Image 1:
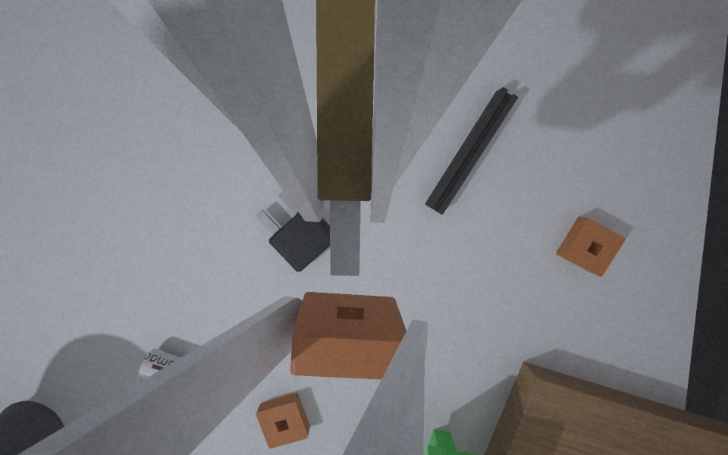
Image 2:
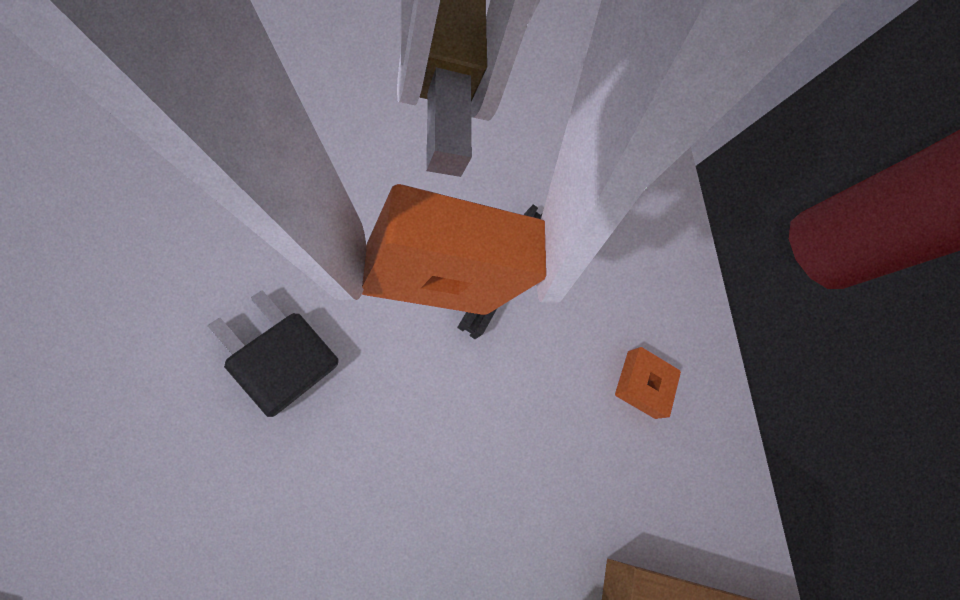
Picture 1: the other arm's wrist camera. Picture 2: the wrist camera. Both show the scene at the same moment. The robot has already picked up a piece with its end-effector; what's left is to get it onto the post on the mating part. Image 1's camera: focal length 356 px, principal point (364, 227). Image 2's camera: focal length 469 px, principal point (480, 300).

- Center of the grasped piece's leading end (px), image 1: (350, 313)
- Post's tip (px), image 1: (345, 271)
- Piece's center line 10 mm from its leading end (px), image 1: (348, 342)
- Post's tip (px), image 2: (448, 164)
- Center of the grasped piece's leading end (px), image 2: (449, 235)
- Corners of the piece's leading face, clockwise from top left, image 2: (393, 181), (550, 221), (488, 271), (364, 247)
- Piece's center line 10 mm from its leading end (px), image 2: (446, 277)
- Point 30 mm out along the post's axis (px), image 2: (448, 292)
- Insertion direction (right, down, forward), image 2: [-0.02, -0.96, 0.29]
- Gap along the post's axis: 15.1 mm
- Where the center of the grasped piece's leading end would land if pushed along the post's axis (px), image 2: (450, 175)
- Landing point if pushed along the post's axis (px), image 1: (351, 267)
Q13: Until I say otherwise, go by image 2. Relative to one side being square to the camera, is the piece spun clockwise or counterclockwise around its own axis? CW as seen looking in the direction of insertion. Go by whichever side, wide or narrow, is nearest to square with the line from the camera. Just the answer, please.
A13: Clockwise
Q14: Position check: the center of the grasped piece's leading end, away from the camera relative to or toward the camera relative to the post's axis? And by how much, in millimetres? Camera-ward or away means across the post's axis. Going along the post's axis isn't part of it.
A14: Away, 4.7 mm
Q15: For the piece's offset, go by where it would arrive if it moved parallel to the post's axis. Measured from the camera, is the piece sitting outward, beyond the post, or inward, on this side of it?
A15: Outward
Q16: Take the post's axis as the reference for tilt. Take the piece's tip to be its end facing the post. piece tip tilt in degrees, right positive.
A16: 4
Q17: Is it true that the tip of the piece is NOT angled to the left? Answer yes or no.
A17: yes
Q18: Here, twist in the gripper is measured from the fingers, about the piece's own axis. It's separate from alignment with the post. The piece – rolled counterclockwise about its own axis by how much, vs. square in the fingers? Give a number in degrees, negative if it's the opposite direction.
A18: -22
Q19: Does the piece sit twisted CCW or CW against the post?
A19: It sits twisted 4° CW.
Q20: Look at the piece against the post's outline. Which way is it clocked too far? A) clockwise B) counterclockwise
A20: A
